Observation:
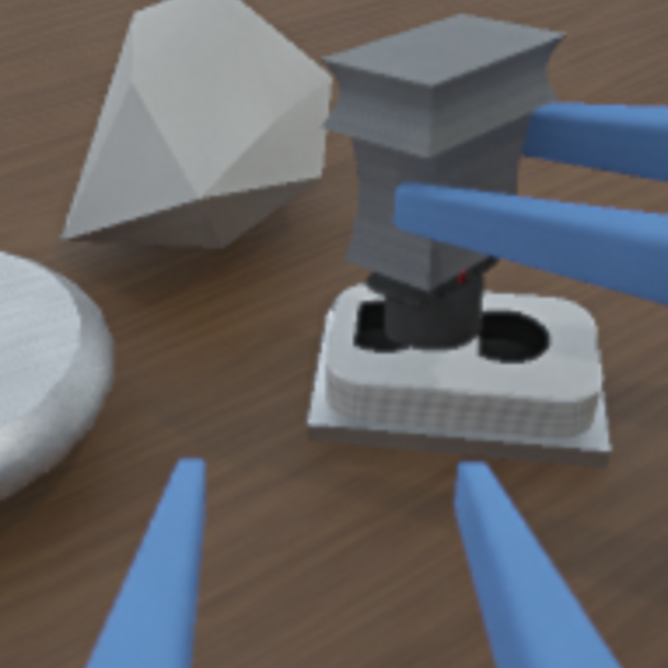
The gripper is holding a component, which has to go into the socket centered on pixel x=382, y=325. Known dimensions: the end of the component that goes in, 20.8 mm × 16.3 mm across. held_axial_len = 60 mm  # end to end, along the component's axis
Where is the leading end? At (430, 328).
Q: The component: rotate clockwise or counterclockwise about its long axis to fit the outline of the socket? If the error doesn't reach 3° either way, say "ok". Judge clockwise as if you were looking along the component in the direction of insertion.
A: counterclockwise
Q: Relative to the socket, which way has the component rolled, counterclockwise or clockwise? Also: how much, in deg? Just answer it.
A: clockwise, 35°
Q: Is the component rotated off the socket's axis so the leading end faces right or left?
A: right
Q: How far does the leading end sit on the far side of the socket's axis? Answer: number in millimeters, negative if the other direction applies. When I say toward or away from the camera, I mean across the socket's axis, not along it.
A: -24.1
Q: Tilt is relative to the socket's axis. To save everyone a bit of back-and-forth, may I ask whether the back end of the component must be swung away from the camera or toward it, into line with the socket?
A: Toward
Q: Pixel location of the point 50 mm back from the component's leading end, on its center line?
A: (444, 98)
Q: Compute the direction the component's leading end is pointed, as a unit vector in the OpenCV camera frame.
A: [0.01, 0.87, 0.49]
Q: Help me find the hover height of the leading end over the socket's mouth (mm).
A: 17.9 mm
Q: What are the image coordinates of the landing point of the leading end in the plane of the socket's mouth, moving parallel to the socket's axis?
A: (424, 393)
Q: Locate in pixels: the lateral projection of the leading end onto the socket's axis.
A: (386, 262)
